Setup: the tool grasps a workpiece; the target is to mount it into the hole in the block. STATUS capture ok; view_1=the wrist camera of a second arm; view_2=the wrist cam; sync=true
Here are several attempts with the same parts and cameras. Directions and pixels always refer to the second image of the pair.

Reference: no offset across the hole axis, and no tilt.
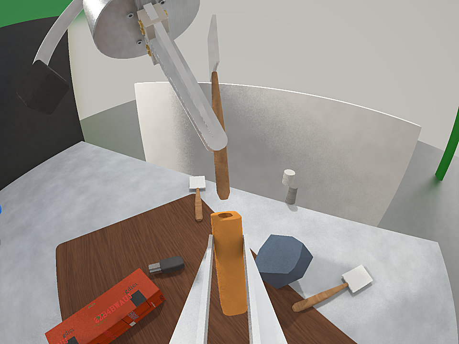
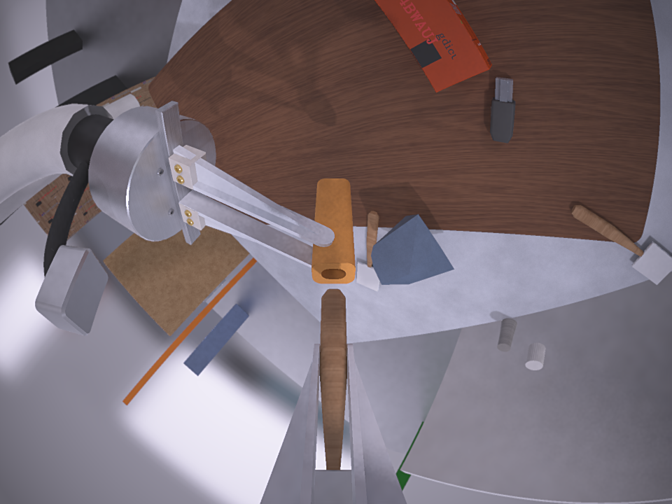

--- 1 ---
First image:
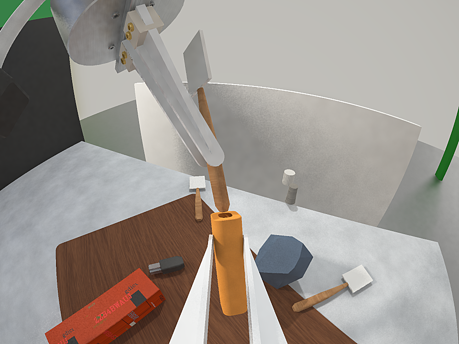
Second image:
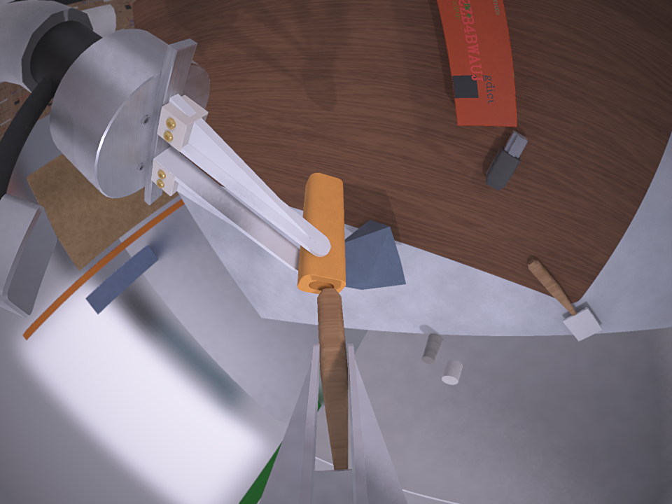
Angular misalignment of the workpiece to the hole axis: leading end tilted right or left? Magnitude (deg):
3° left
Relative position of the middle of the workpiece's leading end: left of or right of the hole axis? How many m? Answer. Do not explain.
0.0036 m right
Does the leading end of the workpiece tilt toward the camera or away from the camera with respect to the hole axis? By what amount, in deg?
6° away
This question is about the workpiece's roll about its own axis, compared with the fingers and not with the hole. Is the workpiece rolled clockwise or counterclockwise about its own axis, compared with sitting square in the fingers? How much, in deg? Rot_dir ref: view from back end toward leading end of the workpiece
0°
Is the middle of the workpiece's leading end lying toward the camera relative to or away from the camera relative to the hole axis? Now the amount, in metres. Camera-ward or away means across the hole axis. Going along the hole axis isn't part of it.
0.0011 m away
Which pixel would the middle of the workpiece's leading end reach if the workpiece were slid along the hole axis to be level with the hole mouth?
(328, 287)
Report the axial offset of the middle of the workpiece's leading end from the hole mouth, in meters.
0.0019

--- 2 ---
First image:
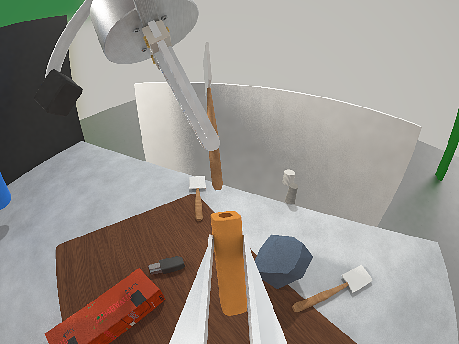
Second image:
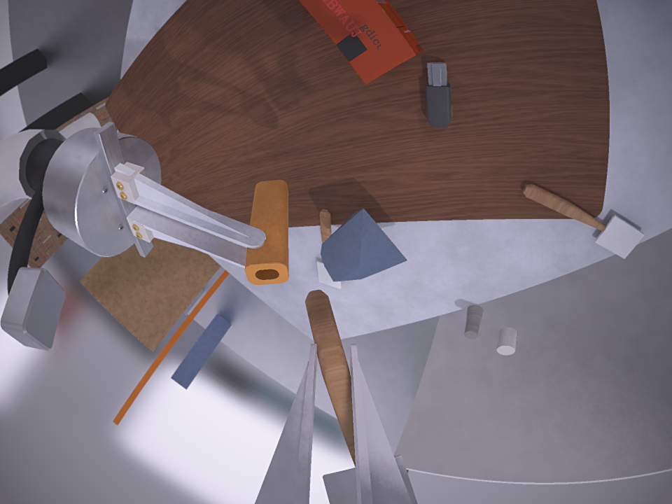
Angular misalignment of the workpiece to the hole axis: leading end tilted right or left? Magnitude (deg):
7° left
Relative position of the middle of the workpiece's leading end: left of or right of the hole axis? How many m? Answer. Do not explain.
0.0235 m right
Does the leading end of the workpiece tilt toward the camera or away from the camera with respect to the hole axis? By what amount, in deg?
1° away
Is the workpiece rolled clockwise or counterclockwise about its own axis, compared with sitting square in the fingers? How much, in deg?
0°
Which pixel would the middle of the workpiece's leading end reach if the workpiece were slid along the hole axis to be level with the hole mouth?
(313, 271)
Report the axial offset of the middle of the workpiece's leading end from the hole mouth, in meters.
0.0133

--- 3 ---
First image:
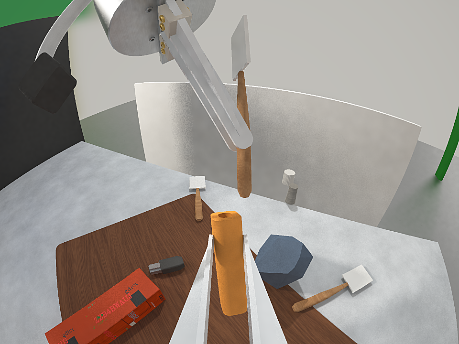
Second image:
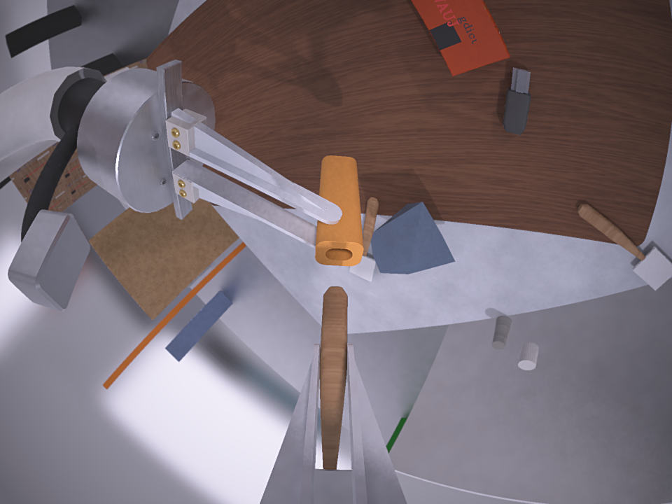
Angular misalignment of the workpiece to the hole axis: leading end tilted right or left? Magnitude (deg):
1° right
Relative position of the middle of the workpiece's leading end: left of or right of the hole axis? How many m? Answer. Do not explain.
0.0015 m left
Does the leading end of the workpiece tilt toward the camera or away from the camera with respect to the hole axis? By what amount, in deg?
3° toward
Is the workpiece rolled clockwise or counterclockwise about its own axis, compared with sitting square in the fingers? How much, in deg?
0°
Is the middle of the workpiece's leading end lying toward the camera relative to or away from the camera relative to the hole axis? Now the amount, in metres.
0.0129 m away
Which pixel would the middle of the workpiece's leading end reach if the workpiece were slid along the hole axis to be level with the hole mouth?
(335, 271)
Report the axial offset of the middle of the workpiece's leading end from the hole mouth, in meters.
0.0102
